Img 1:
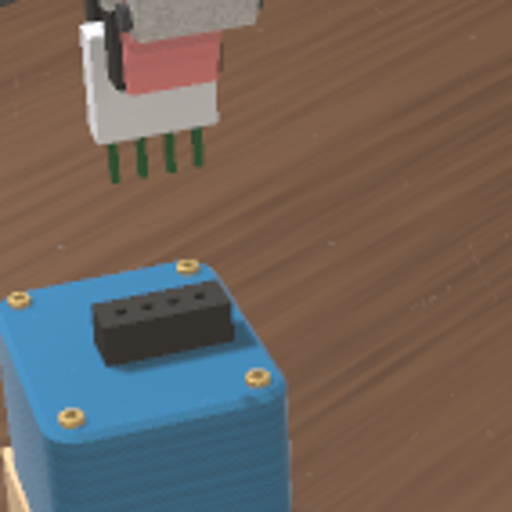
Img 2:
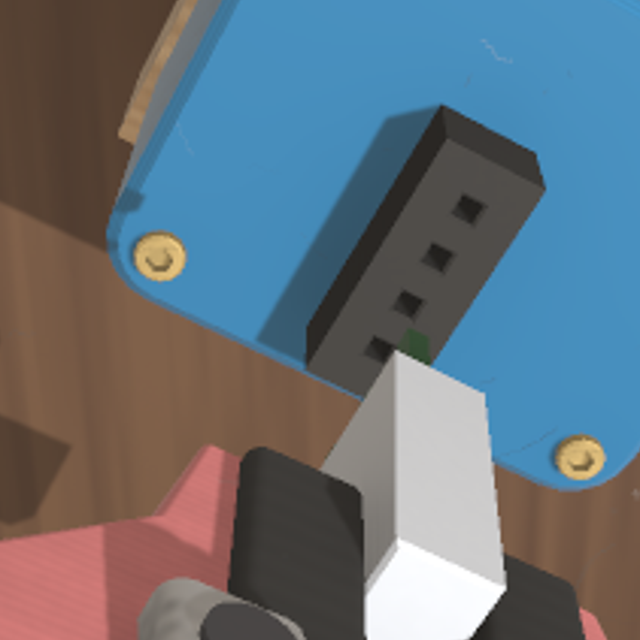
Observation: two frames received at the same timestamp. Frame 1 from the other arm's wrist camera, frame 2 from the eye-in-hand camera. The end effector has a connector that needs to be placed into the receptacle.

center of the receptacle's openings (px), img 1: [161, 303]
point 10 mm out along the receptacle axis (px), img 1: [157, 256]
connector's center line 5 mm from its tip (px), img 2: [355, 468]
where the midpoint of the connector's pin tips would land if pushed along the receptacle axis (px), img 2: [355, 244]
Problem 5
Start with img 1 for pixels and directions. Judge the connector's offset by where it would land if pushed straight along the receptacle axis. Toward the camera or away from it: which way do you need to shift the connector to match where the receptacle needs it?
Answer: Away
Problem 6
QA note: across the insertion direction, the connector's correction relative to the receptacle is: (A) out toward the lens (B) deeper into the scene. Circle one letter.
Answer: B
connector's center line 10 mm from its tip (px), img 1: [153, 122]
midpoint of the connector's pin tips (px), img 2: [357, 429]
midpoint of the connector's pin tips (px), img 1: [157, 173]
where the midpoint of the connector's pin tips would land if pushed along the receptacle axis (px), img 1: [168, 321]
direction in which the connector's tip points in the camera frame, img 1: [0.05, 0.86, 0.50]
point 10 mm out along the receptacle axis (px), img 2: [427, 337]
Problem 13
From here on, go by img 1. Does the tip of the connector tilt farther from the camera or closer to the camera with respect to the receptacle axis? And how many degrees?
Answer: 2 degrees farther
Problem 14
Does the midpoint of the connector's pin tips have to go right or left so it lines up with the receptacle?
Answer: left
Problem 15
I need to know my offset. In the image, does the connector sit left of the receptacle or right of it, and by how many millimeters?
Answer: Right of it, 1.1 mm
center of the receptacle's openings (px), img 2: [422, 283]
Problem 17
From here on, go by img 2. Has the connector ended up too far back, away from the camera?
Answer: No
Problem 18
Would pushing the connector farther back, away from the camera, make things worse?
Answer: No
